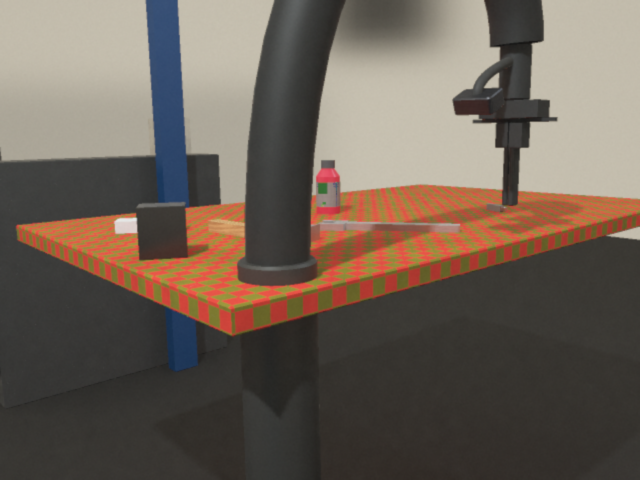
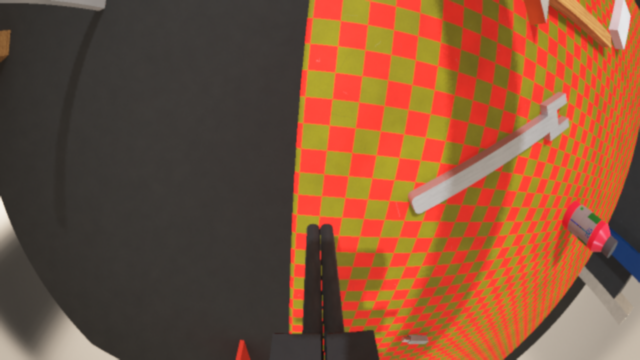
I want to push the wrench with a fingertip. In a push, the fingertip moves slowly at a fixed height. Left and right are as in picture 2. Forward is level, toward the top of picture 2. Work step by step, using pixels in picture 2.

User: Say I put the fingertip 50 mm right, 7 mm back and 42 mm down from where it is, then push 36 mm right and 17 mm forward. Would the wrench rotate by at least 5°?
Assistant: Center of mass: (512, 145)
Path: (376, 211) to (416, 193)
The line of the push goes through the center of mass.
That leaves almost no lever to turn it.
Answer: No
